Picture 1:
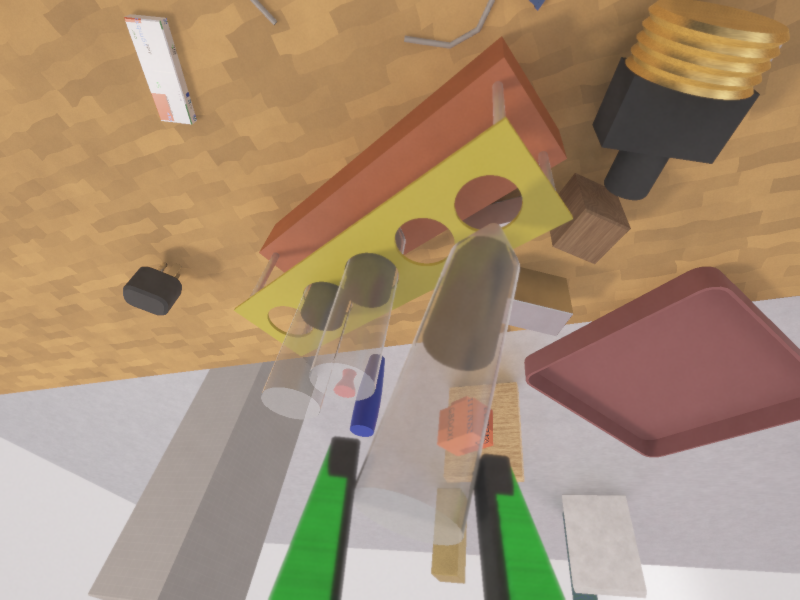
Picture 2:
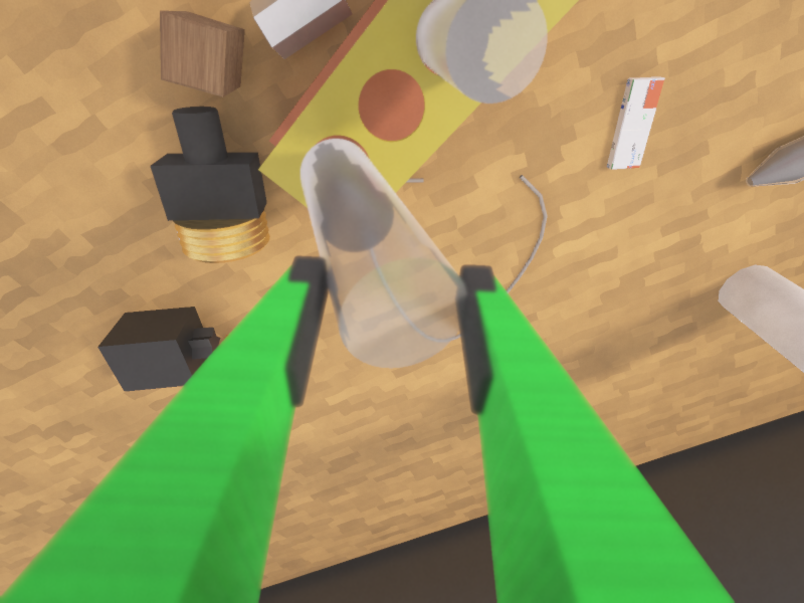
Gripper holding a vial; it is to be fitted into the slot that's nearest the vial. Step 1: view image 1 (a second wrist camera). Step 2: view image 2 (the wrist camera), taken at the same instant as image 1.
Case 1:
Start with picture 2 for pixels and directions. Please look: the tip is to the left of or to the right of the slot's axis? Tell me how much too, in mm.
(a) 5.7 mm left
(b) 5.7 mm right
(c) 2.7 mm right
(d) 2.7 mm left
a

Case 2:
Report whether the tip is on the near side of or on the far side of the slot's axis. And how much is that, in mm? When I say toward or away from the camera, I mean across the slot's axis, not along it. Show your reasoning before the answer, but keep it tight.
Picture 2: tip at [328, 158], slot at [339, 168]
Picture 1: tip at [493, 230], slot at [487, 205]
Let g be the gap along the axis, d the offset away from picture 2's camera, and s the offset to the right in picture 2
s ≈ -5.7 mm
In picture 2 it looks -3.1 mm out along the axis: 0.29 g + 0.96 d + 0.05 s = -3.1
In picture 1 it looks 10.4 mm out along the axis: 0.55 g - 0.74 d - 0.4 s = 10.4
Solving: g = 7.7 mm, d = -5.3 mm
So: 5.3 mm to the near side
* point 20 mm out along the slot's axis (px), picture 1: [488, 233]
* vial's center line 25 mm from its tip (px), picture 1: [482, 265]
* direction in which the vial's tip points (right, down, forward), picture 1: [0.32, -0.67, 0.67]
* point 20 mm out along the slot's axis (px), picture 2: [337, 182]
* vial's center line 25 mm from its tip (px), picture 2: [336, 175]
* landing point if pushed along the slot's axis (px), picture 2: [329, 153]
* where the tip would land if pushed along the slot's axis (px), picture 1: [493, 219]
